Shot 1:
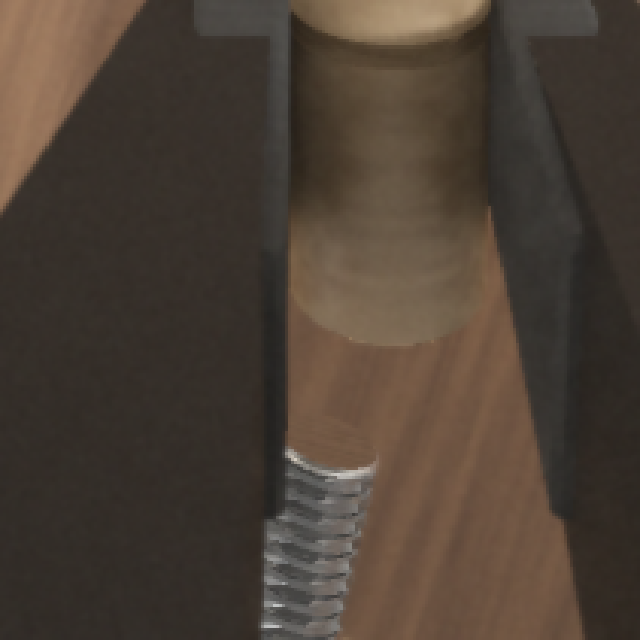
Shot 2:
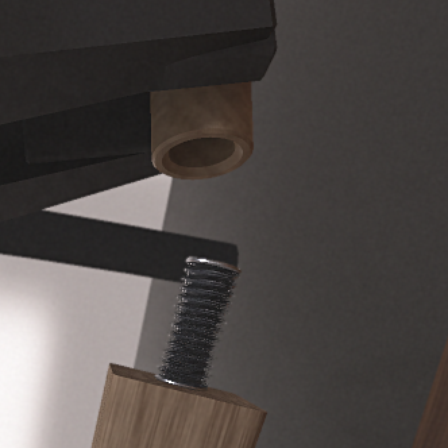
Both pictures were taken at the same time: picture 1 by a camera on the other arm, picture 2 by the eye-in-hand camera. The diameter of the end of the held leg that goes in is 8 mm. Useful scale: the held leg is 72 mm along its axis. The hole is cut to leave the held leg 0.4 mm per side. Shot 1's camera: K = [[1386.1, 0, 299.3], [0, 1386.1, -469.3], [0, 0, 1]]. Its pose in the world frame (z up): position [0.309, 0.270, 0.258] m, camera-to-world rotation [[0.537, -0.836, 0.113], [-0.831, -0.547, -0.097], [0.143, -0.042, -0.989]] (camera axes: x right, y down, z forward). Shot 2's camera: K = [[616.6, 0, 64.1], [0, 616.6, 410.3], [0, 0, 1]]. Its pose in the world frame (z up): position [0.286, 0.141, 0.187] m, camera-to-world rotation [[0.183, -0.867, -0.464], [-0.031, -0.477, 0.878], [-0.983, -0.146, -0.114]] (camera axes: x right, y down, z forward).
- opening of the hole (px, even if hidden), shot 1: [387, 283]
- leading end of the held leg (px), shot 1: [326, 439]
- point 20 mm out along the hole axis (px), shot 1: [385, 557]
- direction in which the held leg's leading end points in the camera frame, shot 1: [0.24, -0.96, 0.15]
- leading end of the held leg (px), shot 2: [214, 263]
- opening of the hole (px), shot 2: [201, 158]
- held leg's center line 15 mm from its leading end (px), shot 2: [184, 368]
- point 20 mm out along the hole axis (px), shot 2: [205, 305]
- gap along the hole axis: 13.1 mm
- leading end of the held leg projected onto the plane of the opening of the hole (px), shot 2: [211, 172]
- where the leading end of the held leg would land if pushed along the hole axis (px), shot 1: [326, 262]
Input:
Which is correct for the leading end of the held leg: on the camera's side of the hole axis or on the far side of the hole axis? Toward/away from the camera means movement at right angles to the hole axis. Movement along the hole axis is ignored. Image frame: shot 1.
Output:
far side
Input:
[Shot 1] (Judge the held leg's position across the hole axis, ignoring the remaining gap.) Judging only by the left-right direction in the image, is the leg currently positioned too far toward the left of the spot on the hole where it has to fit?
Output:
Yes
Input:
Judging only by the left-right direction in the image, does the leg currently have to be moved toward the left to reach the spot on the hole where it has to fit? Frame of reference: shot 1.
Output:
No
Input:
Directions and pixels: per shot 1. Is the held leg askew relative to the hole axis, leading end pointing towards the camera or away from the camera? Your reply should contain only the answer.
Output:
away
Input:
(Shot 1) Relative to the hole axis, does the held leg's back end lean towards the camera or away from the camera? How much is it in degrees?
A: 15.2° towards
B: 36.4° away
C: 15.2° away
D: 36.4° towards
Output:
A
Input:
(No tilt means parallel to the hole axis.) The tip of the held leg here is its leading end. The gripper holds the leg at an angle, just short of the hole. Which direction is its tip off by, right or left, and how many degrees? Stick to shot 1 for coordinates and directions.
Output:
Right, 13.4 degrees
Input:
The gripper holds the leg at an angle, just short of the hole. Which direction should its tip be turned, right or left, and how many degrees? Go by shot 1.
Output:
Left, 13.4 degrees
